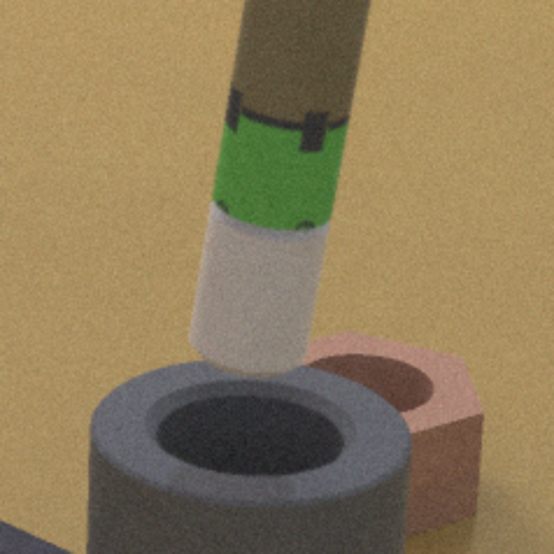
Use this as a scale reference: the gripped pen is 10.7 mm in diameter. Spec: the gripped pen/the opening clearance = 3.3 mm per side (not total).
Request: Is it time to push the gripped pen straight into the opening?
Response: No. Tilt the gripped pen's top 7 degrees left, pivoting on its leading end. Move the gripped pen 4.4 mm to the far side. Then push it straight in.
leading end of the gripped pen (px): [245, 355]
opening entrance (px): [250, 426]
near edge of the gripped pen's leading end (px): [244, 376]
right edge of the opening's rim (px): [344, 431]
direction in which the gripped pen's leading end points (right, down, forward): [-0.13, 0.93, 0.35]
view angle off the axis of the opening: 63 degrees
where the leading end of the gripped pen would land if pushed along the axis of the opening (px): [241, 448]
